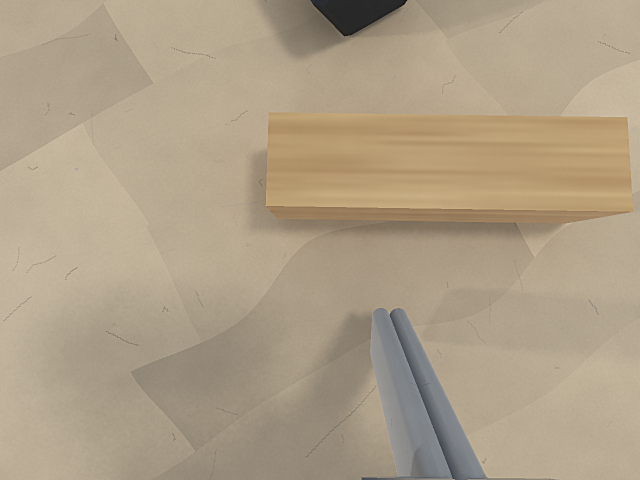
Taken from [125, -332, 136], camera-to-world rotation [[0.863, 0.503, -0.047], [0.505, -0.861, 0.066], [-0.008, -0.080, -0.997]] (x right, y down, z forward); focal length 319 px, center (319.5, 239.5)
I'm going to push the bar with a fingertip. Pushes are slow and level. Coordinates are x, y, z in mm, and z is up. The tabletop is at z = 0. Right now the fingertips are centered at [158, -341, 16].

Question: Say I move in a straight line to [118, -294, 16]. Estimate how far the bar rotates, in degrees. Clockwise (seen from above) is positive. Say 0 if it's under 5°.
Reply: 22
